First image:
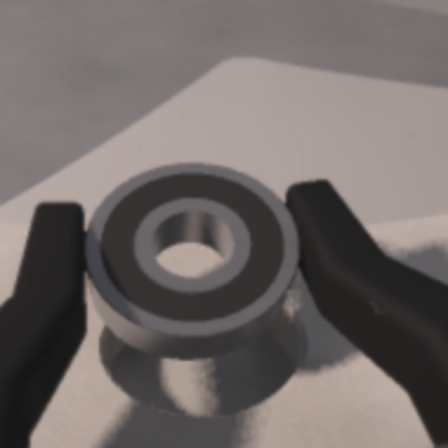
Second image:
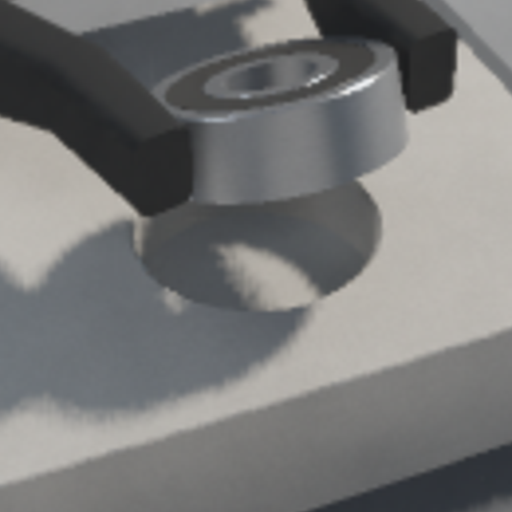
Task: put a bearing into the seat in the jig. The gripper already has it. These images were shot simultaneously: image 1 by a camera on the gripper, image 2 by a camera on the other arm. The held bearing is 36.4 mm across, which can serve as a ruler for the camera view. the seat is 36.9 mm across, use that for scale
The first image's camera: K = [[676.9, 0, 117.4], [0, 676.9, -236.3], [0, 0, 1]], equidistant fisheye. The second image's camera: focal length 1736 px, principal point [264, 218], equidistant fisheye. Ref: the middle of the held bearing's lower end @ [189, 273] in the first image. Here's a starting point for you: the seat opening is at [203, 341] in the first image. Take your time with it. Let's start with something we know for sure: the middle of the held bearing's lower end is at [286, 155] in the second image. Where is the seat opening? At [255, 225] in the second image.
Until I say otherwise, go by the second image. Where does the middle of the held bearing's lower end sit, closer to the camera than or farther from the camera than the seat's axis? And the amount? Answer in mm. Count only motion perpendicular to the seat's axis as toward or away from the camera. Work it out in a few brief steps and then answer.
The second image: lower end at [286, 155], seat at [255, 225]
The first image: lower end at [189, 273], seat at [203, 341]
Let g be the gap along the axis, d the offset away from the second image's camera, and s the offset to the right in the second image
s ≈ 4.6 mm
In the second image it looks 10.0 mm out along the axis: 0.77 g + 0.63 d - 0.01 s = 10.0
In the first image it looks 13.4 mm out along the axis: 0.67 g - 0.69 d + 0.28 s = 13.4
Solving: g = 15.3 mm, d = -2.7 mm
So: 2.7 mm closer
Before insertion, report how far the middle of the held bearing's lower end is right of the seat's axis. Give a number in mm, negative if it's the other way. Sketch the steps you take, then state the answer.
Lower end at [286, 155], seat at [255, 225]
Gap along the axis ≈ 15.3 mm
Pushed straight in, it lands at [285, 236]
Its miss has a component of 30.4 px right
Scale that way ≈ 6.61 px/mm
Offset = 30.4 / 6.61 = 4.6 mm
So: 4.6
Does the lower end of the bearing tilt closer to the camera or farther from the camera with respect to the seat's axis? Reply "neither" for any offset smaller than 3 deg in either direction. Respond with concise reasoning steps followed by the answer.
If it were straight, the bearing would be seen about 53° from end-on
It's seen about 72° from end-on
Its rear end leans 72 - 53 = 19° farther from the camera, so its lower end points closer to the camera
So: Closer
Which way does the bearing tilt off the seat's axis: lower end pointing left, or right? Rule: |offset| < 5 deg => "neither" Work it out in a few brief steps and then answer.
Lower end at [286, 155]
10 mm back along its center line: [273, 90]
If it were straight, that would be at [286, 99]
The difference has a component of 12.8 px left
At about 7.02 px/mm, that's 12.8 / 7.02 = 1.8 mm
Its rear end leans asin(1.8 / 10) = 10° that way, so its lower end points right
So: Right
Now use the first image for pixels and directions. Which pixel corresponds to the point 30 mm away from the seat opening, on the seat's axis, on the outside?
[208, 229]
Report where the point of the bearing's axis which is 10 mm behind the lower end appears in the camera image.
[192, 249]
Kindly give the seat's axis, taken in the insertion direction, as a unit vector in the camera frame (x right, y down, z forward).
[0.03, 1.00, -0.01]
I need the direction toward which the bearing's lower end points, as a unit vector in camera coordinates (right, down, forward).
[0.02, 0.94, 0.35]
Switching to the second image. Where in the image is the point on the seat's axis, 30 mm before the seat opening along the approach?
[253, 61]
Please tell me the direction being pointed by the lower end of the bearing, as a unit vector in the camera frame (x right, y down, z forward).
[0.19, 0.92, 0.34]
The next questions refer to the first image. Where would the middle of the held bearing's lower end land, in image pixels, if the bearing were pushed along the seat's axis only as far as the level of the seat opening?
[187, 326]
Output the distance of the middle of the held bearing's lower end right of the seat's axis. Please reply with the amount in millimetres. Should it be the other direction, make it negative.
-3.2
